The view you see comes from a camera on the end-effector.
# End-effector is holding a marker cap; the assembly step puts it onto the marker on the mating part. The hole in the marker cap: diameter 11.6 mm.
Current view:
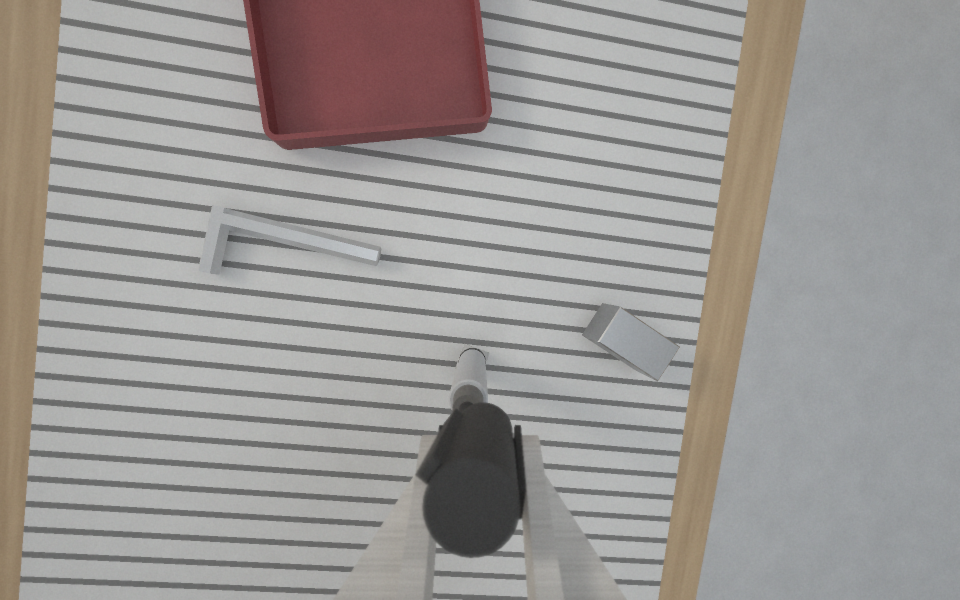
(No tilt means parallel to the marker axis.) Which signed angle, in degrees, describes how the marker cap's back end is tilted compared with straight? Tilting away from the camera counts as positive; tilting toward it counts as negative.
-4°

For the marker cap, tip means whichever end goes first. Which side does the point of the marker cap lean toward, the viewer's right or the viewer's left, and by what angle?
The viewer's right, 3°

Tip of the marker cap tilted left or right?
Right

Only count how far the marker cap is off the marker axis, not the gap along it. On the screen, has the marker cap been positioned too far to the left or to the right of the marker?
It has been positioned too far to the right.

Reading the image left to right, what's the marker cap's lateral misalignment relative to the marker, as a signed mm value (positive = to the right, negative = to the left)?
+5 mm

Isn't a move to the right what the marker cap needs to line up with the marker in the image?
No
